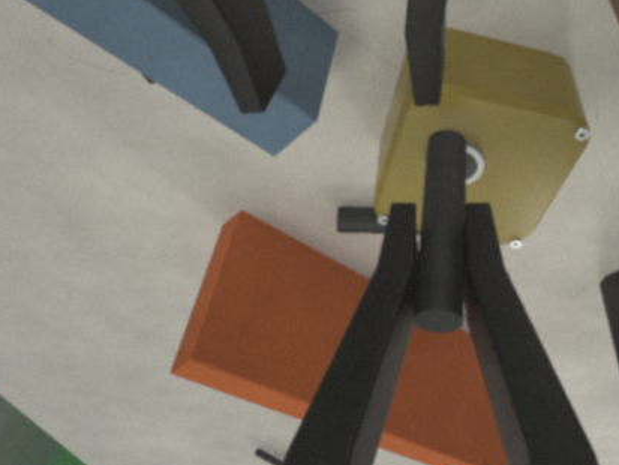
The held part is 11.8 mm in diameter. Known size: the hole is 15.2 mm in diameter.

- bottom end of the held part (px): (447, 143)
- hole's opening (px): (454, 166)
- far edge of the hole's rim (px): (455, 182)
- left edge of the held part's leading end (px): (427, 143)
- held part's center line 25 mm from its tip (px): (443, 211)
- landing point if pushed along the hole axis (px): (446, 126)
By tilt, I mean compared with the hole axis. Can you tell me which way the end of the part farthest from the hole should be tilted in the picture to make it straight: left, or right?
Right
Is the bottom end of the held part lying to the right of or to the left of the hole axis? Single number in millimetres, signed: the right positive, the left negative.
-2.3
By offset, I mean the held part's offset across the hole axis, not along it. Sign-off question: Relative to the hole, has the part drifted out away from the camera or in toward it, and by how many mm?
In toward the camera, 17.6 mm
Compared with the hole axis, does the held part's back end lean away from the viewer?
yes
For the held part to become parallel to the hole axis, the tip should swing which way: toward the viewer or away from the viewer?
away
